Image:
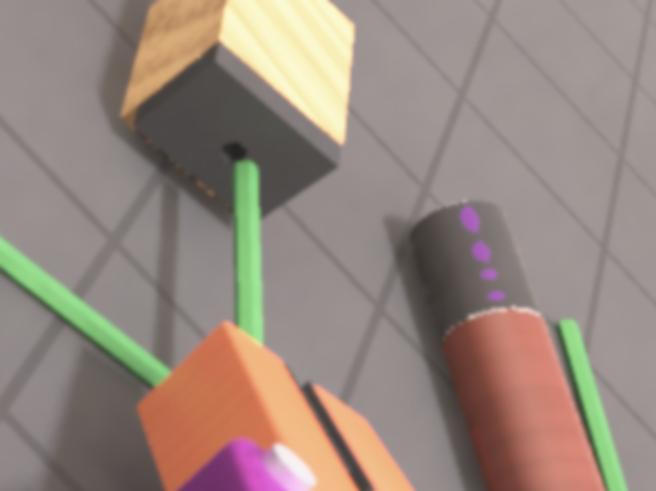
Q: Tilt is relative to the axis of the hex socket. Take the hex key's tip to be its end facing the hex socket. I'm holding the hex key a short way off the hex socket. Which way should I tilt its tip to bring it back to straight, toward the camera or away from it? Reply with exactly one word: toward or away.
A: away

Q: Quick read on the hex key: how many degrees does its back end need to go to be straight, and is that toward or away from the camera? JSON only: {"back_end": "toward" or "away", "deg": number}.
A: {"back_end": "toward", "deg": 4}

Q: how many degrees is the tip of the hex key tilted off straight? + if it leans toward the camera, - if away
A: +4°

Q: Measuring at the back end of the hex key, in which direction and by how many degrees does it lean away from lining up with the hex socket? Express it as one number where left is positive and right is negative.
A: -7°

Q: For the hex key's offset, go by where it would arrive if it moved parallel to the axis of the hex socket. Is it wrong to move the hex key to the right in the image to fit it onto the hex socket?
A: Yes

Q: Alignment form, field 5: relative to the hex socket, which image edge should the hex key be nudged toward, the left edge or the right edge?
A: Left edge

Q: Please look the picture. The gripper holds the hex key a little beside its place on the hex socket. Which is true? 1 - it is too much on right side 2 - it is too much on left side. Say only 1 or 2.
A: 1
